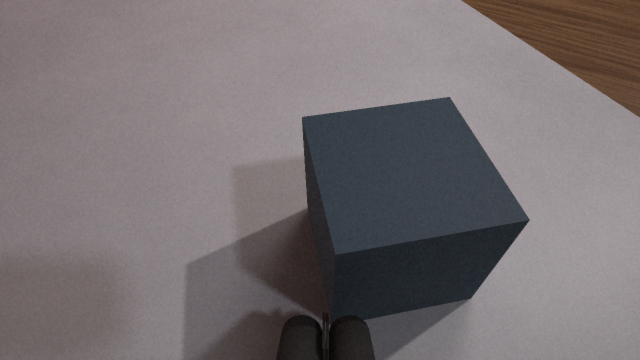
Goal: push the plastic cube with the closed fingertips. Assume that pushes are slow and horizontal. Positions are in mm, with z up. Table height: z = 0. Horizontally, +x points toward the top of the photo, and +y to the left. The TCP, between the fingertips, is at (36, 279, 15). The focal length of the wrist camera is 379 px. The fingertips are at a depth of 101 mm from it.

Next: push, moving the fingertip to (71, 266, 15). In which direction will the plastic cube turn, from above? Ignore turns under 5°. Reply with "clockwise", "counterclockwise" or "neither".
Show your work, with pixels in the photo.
The push goes from (325, 345) to (363, 232).
In the photo, it goes mostly up.
The center of mass is at (390, 212). Projected to the push's height, it's at (387, 225).
The push's line passes left of the center of mass.
Pushing up, left of the center of mass, turns it clockwise.
Answer: clockwise

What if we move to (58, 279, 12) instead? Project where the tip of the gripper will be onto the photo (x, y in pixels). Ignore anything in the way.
(324, 277)

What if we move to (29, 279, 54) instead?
(326, 326)

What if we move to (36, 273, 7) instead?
(346, 354)

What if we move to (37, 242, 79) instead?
(593, 198)

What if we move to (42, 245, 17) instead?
(449, 320)

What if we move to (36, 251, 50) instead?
(468, 291)
